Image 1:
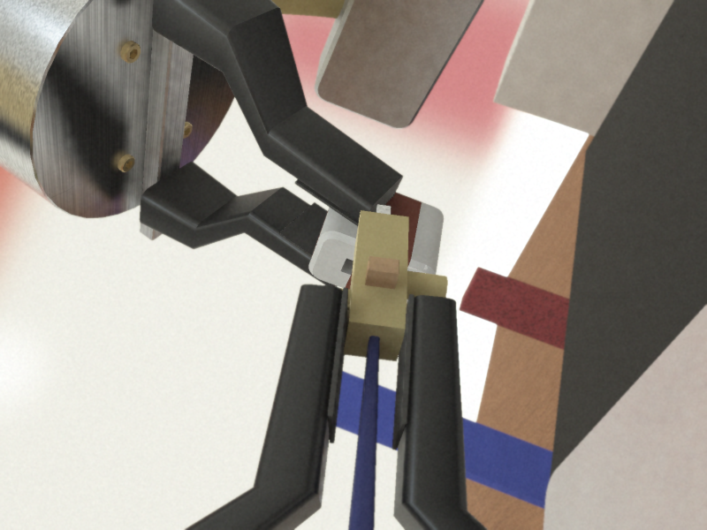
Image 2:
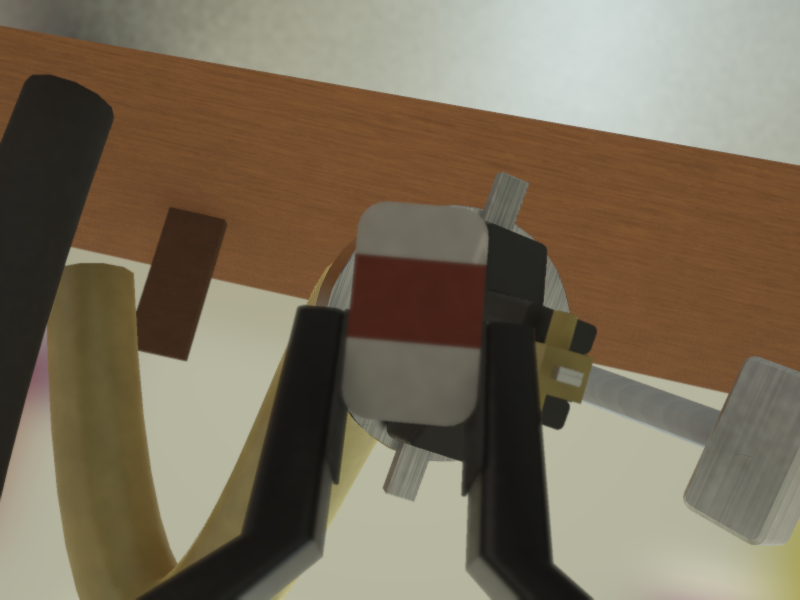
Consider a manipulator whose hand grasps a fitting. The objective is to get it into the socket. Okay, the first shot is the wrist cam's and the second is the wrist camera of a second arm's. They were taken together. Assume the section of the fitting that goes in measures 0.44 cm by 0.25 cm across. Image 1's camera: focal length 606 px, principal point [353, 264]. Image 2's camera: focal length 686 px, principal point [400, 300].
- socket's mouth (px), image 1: [349, 266]
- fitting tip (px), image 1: [382, 213]
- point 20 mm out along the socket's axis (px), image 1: [330, 334]
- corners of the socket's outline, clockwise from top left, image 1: [346, 258], [358, 262], [352, 275], [340, 271]
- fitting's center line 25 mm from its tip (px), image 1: [375, 319]
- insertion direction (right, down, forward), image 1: [0.19, -0.70, 0.69]
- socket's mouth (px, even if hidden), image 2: [412, 360]
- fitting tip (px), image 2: [570, 376]
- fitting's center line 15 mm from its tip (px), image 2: [552, 369]
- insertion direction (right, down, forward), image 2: [0.00, -0.14, -0.99]
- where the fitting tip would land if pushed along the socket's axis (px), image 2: [585, 375]
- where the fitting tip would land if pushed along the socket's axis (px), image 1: [390, 181]
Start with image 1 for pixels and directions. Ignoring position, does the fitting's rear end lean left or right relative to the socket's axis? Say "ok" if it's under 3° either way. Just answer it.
right
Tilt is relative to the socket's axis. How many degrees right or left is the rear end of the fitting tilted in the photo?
7° right.
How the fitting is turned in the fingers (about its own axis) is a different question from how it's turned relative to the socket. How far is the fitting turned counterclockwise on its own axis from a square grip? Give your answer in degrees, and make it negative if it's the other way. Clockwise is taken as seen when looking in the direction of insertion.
-4
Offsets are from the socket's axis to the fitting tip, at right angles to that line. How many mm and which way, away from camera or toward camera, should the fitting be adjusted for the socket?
27.1 mm away from the camera.
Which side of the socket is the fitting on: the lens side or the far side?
the lens side
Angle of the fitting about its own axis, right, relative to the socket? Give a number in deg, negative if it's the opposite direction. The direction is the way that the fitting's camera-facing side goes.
-11
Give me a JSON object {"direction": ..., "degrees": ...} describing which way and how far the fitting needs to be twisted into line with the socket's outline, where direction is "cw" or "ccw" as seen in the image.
{"direction": "cw", "degrees": 11}
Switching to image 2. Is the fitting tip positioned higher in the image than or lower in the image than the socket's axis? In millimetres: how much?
lower, 2.2 mm
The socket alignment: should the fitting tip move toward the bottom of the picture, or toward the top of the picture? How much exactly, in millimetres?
up, 2.2 mm
